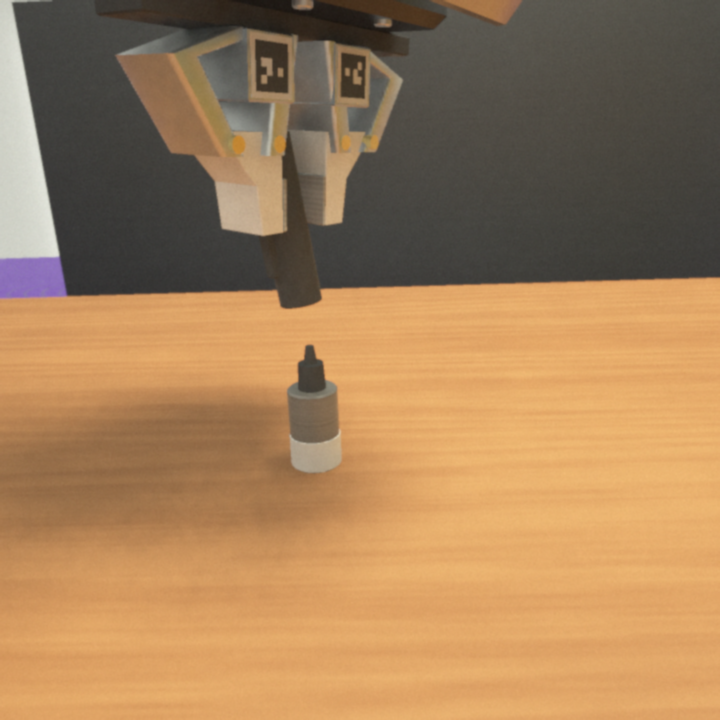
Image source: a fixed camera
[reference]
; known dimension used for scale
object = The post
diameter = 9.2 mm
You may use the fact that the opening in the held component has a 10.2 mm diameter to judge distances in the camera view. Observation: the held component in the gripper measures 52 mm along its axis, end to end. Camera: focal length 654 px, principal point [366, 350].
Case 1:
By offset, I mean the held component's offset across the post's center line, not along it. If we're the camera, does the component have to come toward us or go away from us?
toward us

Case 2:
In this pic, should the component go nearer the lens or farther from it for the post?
Nearer

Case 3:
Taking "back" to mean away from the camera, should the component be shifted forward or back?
forward

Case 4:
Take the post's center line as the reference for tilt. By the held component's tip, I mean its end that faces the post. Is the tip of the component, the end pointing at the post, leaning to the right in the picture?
Yes

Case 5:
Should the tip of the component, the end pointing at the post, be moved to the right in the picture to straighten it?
No

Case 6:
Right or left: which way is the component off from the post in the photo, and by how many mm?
Left, 2 mm

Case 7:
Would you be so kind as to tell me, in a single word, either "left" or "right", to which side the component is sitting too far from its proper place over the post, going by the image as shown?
left

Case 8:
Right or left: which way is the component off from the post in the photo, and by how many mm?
Left, 2 mm
